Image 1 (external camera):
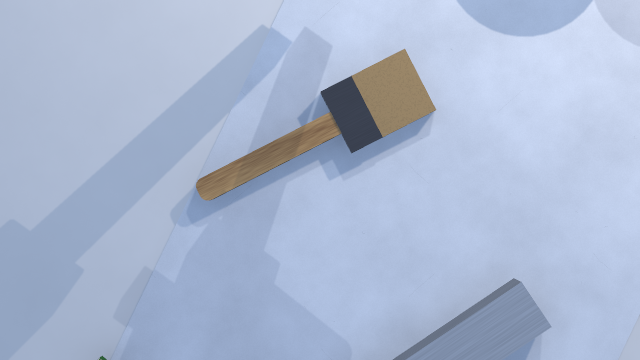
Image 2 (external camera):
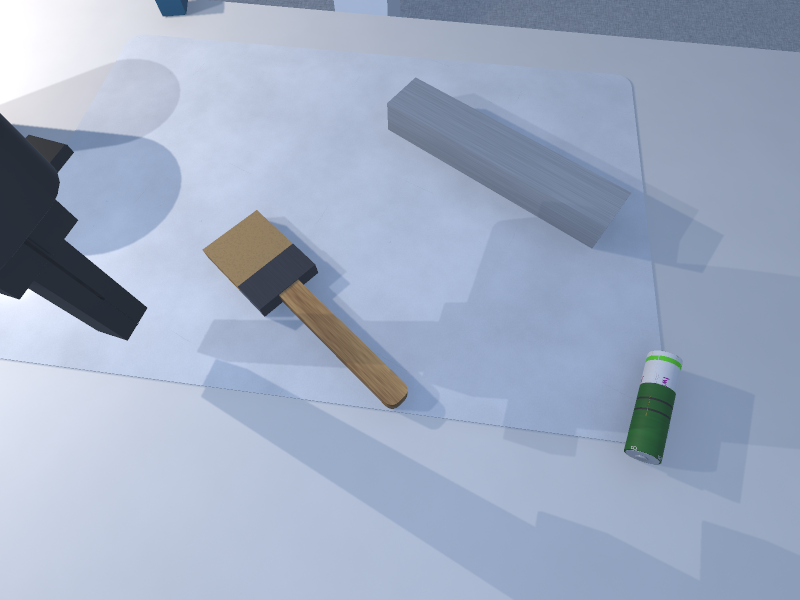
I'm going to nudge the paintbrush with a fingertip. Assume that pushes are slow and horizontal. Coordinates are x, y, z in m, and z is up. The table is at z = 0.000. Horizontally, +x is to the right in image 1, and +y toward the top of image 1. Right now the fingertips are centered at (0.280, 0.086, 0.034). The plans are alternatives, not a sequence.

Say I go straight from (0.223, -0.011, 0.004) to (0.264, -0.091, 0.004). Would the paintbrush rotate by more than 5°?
Yes.

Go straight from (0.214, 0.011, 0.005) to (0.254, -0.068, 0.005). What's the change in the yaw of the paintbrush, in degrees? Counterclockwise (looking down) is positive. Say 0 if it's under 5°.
32

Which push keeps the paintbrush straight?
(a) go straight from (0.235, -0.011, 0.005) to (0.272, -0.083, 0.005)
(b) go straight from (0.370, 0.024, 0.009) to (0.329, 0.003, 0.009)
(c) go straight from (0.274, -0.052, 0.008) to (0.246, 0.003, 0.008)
(b)

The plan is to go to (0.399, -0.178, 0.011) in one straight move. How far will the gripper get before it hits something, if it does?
About 0.251 m

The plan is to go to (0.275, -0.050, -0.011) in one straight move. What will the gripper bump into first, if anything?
The paintbrush
